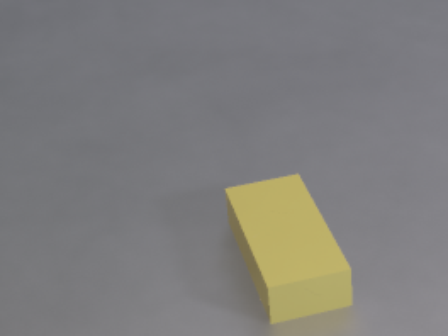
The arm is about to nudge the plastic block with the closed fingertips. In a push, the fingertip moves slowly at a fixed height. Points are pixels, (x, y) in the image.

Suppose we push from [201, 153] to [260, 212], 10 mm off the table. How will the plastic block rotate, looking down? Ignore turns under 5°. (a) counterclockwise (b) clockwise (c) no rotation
c
